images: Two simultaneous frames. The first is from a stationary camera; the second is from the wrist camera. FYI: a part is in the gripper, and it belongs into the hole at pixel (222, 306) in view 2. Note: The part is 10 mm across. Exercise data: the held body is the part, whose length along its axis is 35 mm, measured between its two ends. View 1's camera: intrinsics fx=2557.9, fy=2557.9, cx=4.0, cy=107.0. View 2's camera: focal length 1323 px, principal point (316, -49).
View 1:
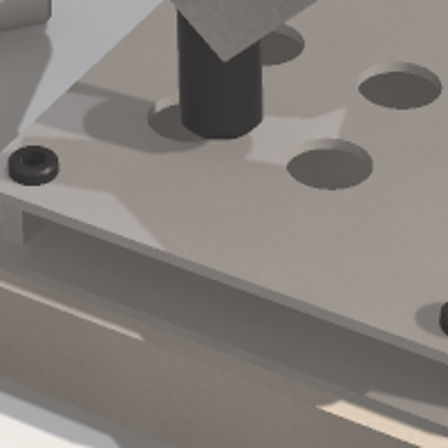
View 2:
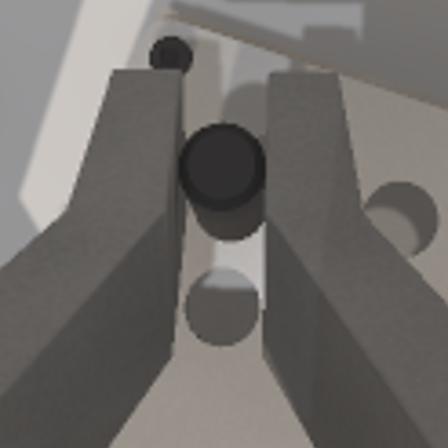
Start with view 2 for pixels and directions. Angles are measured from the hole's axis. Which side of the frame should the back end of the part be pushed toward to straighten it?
Left

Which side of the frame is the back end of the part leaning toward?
Right

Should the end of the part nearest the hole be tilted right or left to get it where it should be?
right

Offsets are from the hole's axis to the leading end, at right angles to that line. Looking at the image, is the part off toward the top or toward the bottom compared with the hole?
It's off toward the top of the image.

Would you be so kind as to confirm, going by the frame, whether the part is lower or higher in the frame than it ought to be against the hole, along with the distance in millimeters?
Higher, 13.2 mm

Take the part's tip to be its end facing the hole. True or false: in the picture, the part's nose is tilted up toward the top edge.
False

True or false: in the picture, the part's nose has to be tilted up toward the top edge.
True

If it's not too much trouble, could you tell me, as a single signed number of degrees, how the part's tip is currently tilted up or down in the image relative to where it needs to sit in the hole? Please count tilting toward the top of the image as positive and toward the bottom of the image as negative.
-3°

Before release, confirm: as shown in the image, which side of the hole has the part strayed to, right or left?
Right

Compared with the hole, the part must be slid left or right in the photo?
Left

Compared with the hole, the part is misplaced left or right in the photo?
Right
